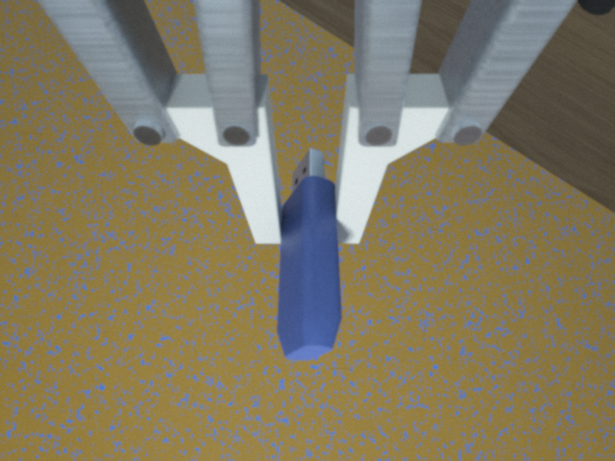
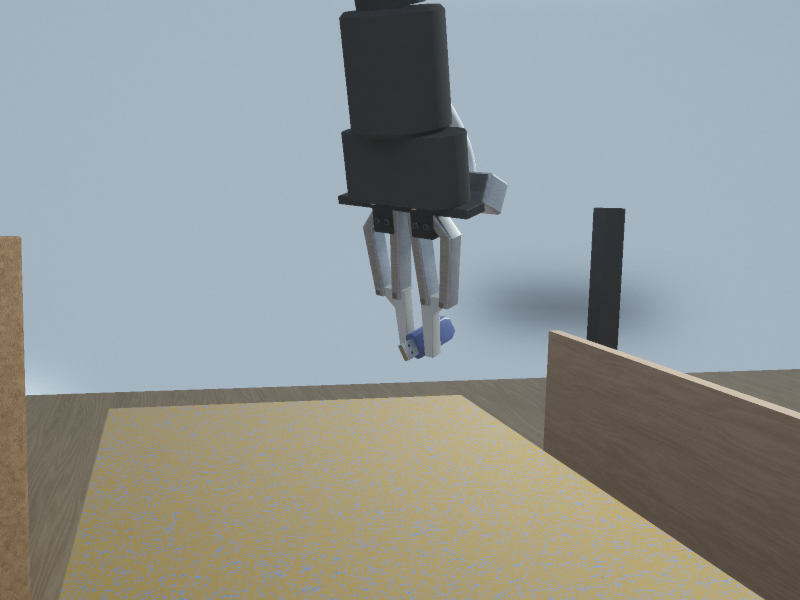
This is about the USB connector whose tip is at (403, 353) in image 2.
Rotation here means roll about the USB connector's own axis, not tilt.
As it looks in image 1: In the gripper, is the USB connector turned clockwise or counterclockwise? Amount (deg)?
Clockwise, 26 deg
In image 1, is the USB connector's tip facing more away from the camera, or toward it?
Away
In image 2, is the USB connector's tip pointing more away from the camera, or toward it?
Toward
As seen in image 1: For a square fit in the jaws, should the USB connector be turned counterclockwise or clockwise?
Counterclockwise
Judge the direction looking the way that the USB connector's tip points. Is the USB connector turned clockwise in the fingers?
Yes
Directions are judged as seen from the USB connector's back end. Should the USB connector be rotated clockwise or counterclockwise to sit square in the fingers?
Counterclockwise
